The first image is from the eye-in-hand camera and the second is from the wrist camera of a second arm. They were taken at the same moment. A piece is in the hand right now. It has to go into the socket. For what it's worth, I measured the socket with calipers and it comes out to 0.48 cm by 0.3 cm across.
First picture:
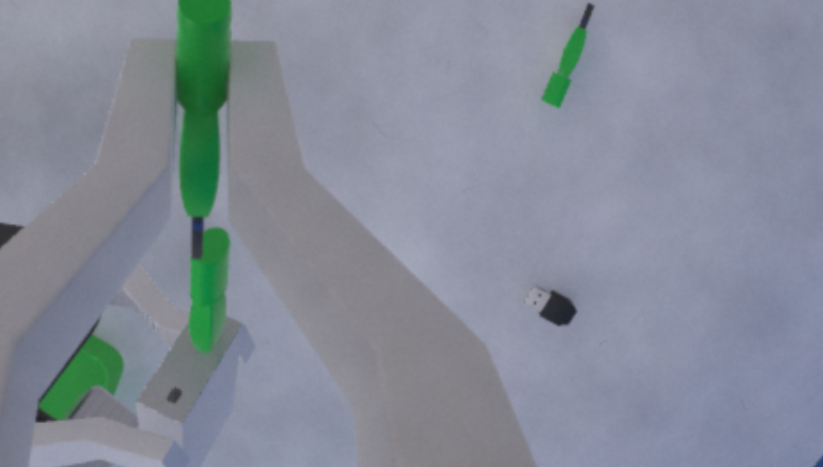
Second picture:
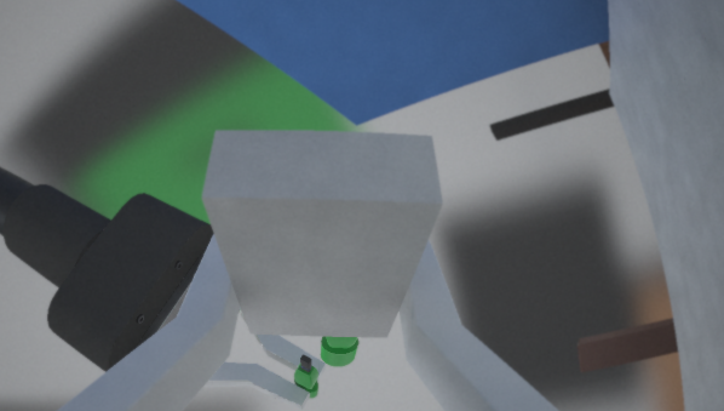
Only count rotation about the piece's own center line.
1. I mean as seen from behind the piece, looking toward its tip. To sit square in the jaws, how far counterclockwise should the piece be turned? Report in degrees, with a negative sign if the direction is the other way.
0
